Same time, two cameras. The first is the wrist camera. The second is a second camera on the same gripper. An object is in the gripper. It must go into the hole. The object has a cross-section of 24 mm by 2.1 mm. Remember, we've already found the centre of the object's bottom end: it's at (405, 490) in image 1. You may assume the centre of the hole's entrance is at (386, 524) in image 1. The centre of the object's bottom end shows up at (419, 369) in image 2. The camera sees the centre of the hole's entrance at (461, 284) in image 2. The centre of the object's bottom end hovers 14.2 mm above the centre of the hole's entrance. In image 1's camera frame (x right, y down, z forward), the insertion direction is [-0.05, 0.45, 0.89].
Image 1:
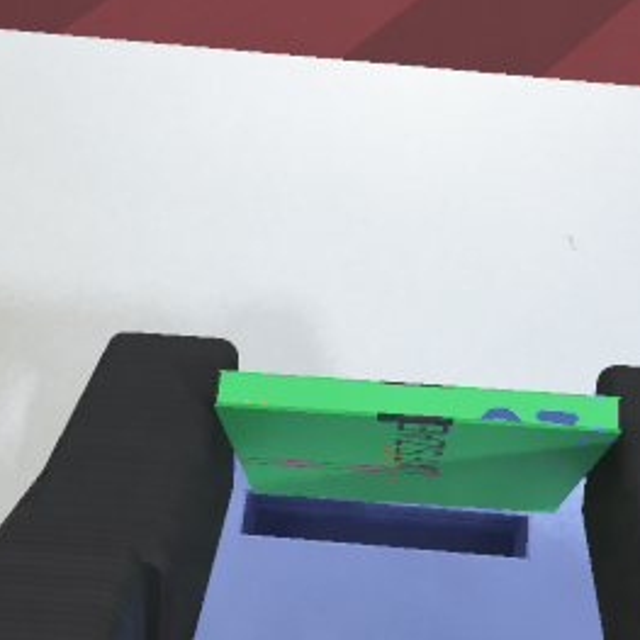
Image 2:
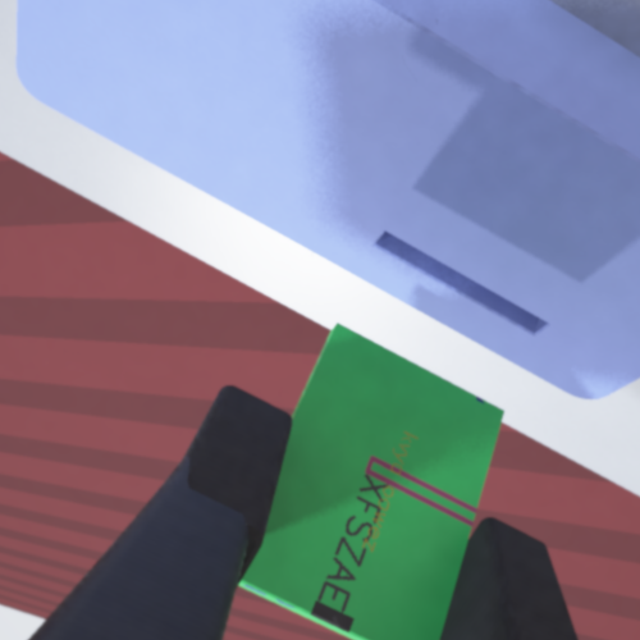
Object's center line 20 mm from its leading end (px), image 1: (412, 440)
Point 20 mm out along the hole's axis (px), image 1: (389, 487)
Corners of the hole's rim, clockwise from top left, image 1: (246, 491), (528, 515), (527, 558), (240, 533)
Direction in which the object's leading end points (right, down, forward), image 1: [-0.05, 0.45, 0.89]
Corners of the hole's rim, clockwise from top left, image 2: (384, 231), (548, 324), (534, 334), (374, 245)
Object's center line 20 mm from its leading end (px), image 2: (365, 516)
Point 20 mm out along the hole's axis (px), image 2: (416, 411)
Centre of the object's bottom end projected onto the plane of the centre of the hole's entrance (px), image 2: (451, 283)
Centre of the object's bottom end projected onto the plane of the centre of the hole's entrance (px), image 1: (400, 516)
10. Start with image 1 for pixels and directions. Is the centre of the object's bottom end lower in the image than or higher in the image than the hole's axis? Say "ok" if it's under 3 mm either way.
ok
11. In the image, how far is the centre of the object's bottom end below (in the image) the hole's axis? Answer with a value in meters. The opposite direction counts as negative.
-0.0007
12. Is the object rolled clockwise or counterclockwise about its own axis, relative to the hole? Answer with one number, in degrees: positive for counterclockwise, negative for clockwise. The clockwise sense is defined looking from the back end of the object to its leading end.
+1
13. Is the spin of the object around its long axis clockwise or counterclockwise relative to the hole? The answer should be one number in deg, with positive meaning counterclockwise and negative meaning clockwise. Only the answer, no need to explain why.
+1
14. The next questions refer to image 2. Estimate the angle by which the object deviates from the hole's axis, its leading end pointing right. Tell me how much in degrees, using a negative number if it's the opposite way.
0
